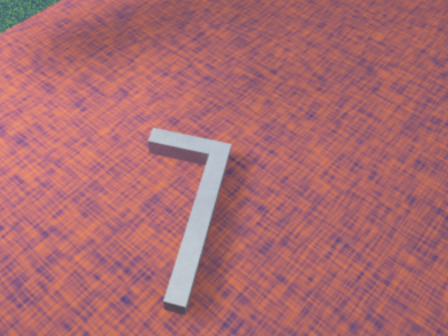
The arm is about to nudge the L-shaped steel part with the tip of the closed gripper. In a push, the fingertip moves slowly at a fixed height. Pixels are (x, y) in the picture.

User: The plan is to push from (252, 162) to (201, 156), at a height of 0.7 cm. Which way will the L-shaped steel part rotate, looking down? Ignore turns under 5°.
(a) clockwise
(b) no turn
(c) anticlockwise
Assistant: c
